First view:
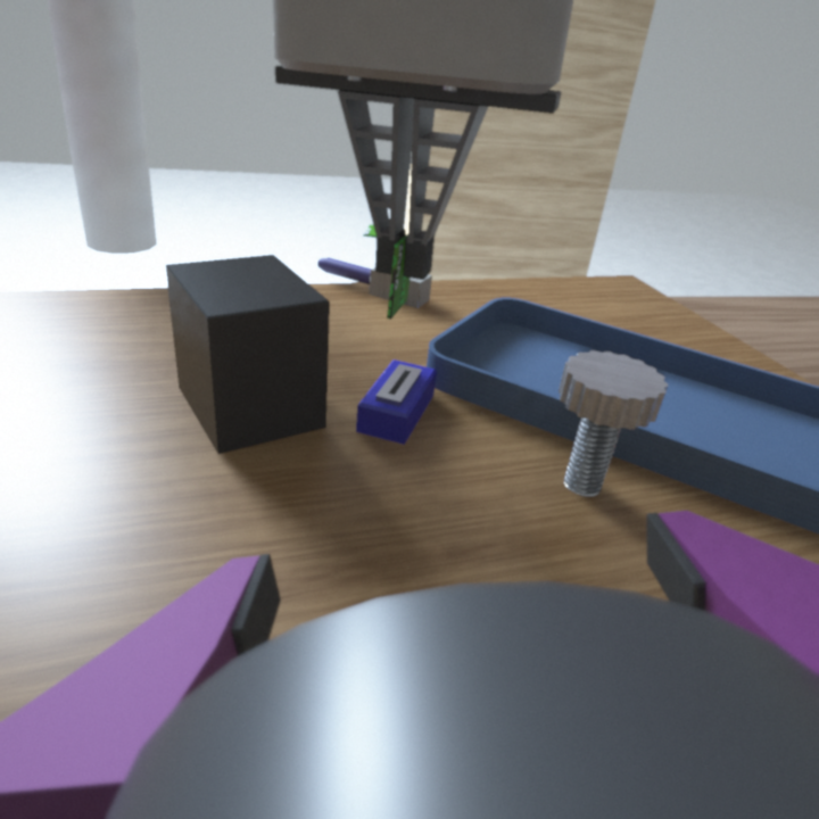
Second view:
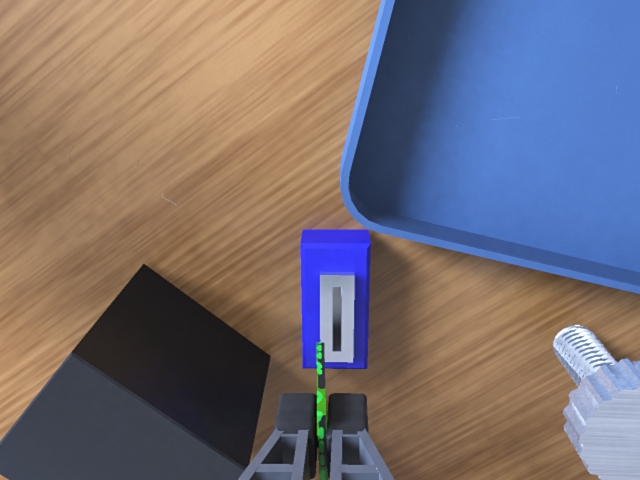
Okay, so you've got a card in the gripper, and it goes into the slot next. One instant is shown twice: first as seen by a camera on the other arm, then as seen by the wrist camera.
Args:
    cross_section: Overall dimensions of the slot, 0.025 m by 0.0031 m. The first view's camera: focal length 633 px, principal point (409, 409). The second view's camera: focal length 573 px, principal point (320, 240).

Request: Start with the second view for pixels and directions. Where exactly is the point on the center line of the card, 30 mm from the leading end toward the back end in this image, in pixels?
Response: (322, 451)
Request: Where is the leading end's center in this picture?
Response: (321, 378)
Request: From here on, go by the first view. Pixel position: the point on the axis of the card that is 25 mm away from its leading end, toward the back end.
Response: (404, 254)
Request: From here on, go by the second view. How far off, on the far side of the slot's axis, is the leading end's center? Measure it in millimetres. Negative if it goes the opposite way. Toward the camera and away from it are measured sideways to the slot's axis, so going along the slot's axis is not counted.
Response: 0.1
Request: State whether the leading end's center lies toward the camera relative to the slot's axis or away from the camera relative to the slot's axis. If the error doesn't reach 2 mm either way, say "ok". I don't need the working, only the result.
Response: ok
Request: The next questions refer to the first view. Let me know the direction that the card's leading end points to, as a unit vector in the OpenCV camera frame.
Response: [-0.12, 0.84, 0.53]
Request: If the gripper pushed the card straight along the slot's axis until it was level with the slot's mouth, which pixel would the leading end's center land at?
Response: (390, 379)
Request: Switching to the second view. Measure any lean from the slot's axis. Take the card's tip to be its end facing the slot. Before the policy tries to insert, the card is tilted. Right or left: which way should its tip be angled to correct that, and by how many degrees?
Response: Right, 2 degrees
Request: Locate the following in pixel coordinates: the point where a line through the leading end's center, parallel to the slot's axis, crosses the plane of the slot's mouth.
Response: (324, 319)
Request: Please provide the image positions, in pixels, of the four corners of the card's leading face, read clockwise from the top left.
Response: (316, 342), (324, 342), (326, 413), (319, 414)
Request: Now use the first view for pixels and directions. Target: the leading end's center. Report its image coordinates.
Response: (397, 309)
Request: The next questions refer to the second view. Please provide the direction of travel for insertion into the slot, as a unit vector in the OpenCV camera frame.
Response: [0.03, -0.35, 0.94]
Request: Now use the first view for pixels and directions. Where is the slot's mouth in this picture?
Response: (400, 382)
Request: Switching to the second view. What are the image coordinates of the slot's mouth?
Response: (337, 319)
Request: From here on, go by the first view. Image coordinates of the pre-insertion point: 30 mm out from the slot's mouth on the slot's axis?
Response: (405, 322)
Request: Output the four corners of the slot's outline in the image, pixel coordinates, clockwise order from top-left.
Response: (405, 369), (411, 371), (394, 395), (388, 393)
